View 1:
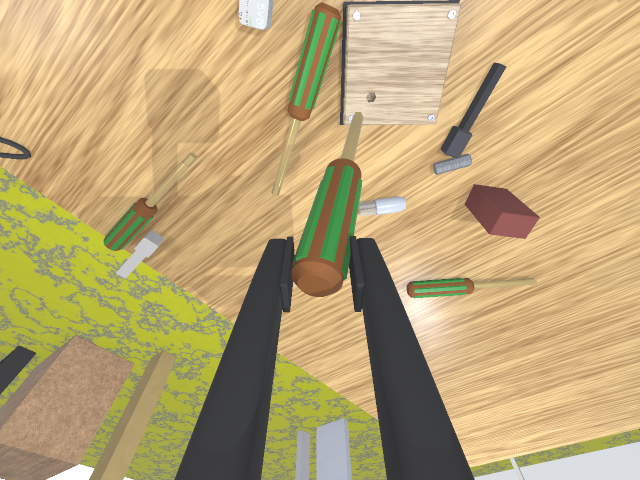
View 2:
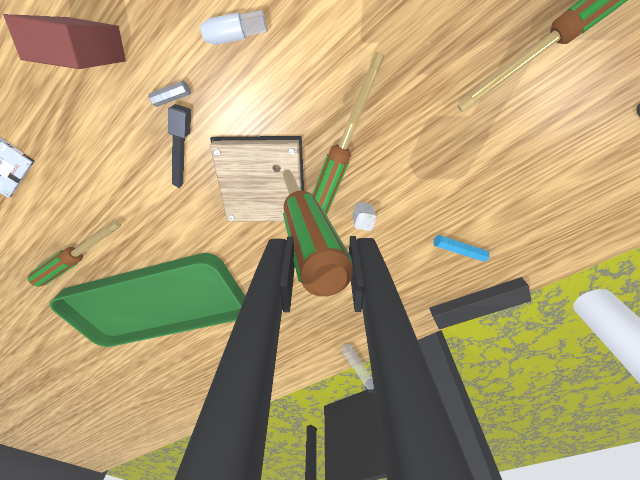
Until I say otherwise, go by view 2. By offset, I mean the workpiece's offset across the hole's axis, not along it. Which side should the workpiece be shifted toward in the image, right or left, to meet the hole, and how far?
Left, 9.0 mm

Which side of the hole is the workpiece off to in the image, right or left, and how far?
Right, 9.0 mm

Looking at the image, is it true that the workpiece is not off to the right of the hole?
No

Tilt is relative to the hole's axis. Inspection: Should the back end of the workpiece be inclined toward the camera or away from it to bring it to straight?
The back end should be inclined 12.0° away from the camera.

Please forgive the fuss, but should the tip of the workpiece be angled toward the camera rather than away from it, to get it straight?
Yes

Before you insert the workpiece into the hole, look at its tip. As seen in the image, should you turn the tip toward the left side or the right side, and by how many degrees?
The right side, 7.8 degrees

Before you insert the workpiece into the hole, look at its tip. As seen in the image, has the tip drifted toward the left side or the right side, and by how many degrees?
The left side, 7.8 degrees

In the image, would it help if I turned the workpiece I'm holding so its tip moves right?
Yes

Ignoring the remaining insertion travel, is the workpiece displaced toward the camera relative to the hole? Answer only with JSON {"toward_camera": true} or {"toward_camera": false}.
{"toward_camera": true}

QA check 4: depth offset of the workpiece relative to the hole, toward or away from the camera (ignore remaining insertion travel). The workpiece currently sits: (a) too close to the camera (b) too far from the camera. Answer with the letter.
a

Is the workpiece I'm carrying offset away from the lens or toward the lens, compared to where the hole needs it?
It's offset toward the lens.
